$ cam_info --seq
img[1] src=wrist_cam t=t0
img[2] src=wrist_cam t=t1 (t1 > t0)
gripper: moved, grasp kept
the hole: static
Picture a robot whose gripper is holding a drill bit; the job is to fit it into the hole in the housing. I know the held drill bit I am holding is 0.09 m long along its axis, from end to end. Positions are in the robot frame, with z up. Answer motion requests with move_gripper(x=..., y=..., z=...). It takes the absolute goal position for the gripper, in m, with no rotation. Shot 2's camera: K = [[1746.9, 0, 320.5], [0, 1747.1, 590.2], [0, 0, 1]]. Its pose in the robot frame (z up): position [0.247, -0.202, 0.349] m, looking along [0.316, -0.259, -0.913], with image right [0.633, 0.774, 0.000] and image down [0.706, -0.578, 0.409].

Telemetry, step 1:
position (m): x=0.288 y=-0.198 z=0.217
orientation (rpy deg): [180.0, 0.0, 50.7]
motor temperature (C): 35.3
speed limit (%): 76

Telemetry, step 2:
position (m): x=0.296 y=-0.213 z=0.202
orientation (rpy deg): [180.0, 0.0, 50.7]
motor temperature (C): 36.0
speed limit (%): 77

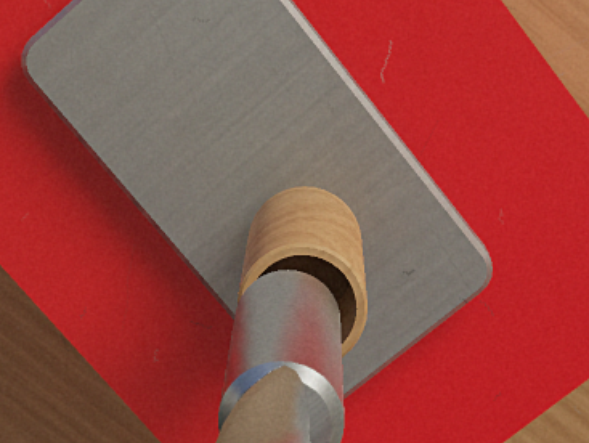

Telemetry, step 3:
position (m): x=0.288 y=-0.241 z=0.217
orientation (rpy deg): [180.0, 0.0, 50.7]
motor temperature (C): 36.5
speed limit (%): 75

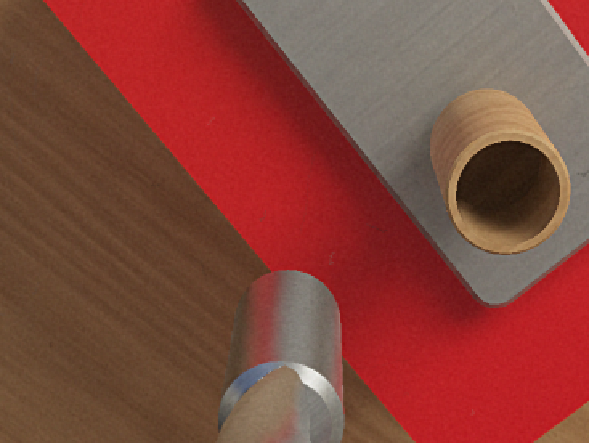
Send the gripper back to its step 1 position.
move_gripper(x=0.288, y=-0.198, z=0.217)
